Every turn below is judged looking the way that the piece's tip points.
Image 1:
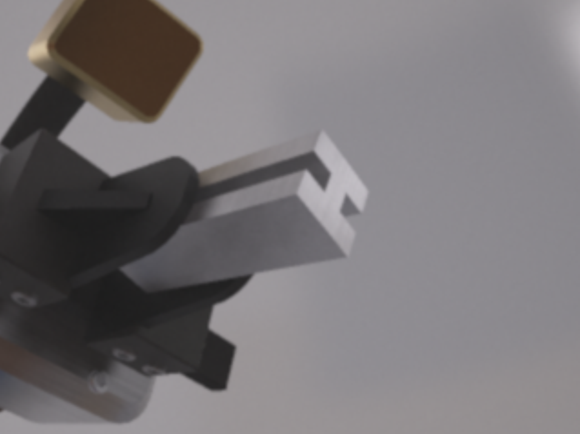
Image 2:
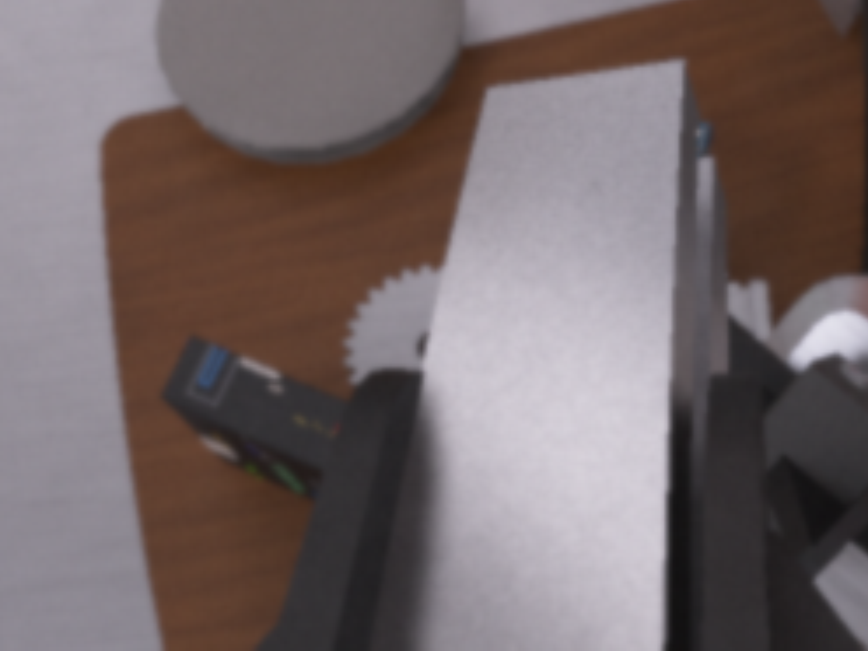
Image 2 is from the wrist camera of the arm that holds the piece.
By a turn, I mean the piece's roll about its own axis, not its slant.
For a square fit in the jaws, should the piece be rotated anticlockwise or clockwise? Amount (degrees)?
Clockwise, 9 deg
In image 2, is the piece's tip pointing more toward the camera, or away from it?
Away
